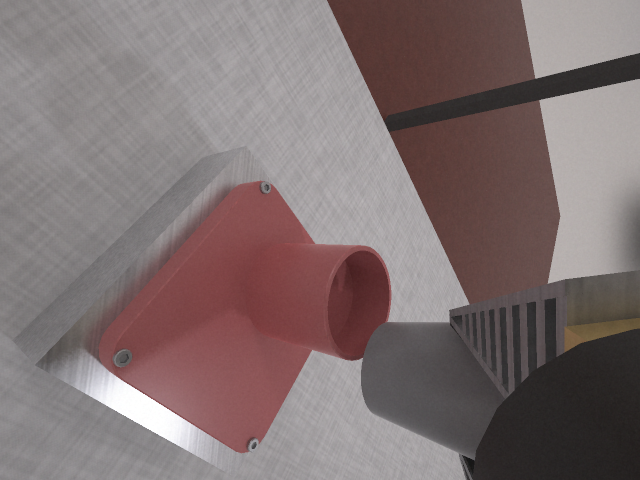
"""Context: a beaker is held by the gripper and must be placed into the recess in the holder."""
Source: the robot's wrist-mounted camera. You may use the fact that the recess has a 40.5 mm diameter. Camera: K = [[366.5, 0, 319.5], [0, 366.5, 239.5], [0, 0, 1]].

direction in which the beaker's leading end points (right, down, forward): [-0.75, 0.04, 0.66]
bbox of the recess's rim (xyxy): [327, 250, 389, 355]
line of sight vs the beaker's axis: 60°
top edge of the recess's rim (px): (371, 252)
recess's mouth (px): (361, 302)
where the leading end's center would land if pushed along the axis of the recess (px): (365, 361)

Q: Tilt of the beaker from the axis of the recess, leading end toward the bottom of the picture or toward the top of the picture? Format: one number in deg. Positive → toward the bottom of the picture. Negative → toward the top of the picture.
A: 3

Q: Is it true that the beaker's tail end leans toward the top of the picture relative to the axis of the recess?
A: yes
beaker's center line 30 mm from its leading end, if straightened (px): (467, 390)
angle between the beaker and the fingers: 50°

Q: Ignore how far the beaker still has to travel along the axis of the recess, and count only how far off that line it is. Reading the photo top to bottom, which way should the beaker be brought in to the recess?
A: Toward the top

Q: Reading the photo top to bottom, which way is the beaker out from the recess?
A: Toward the bottom
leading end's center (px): (386, 367)
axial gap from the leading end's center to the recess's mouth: 9.6 mm
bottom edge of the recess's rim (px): (351, 355)

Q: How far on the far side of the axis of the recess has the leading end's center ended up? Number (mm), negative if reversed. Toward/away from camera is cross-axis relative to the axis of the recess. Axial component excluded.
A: 10.2

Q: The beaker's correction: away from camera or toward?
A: Toward the camera.
